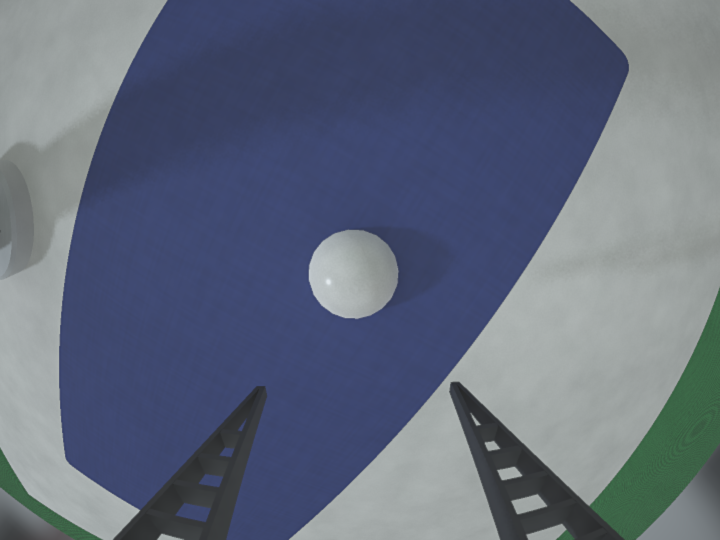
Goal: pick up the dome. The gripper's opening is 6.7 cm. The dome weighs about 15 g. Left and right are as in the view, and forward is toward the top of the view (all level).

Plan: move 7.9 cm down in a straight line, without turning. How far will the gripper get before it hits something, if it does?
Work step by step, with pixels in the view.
Path of the gripper's tip: (358, 392) to (356, 305)
Height above the table: 6.7 cm to -1.2 cm
After 6.7 cm, a finger hits the table at (291, 319).
Answer: About 6.7 cm
